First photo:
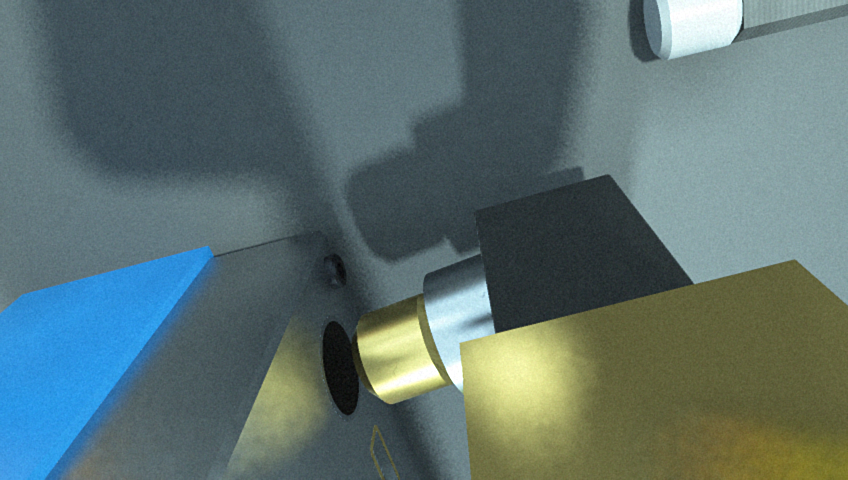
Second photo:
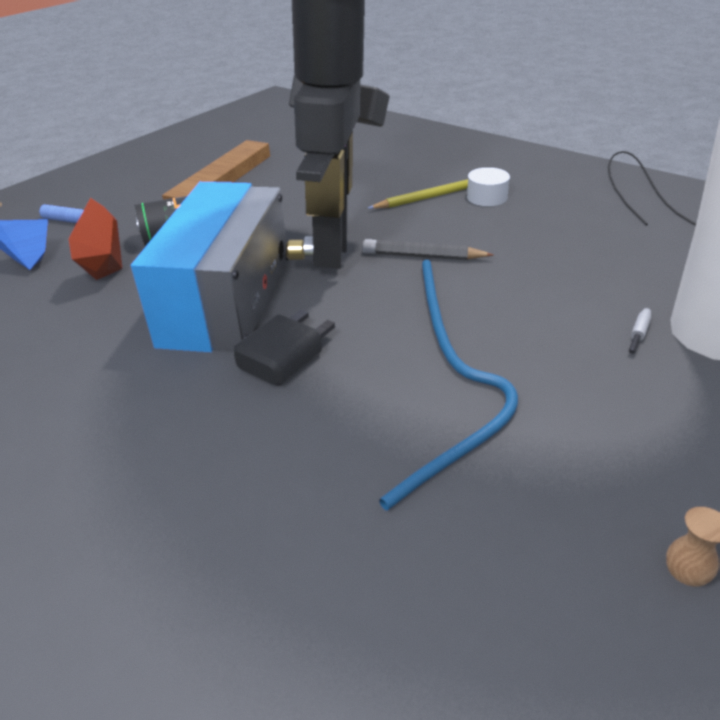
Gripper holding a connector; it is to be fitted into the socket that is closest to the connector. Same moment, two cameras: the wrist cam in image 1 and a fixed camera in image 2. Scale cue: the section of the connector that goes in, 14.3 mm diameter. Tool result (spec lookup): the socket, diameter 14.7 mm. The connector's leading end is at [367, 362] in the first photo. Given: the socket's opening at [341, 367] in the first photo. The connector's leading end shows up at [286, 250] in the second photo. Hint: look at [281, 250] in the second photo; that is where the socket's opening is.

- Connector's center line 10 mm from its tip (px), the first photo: [426, 342]

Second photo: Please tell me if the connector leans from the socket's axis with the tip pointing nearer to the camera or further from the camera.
Nearer

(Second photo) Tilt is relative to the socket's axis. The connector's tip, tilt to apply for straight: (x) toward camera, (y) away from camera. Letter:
y
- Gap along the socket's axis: 4.3 mm
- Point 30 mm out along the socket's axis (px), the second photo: [320, 251]
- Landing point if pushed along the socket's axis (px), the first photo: [341, 367]
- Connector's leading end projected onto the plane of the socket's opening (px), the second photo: [281, 249]
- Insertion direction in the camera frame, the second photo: [-0.99, -0.07, 0.15]
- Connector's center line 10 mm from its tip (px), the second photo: [300, 249]

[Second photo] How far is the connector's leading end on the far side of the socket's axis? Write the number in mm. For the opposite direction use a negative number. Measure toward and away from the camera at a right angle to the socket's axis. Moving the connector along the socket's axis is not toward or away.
-0.1

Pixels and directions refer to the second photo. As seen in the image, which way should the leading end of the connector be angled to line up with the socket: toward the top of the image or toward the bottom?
top

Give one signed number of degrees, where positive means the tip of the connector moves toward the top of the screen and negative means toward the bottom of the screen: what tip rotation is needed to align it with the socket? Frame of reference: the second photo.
3.7

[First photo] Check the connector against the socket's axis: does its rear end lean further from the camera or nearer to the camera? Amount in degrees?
4.4 degrees nearer

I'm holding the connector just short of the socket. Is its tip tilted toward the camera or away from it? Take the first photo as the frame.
Away from the camera.
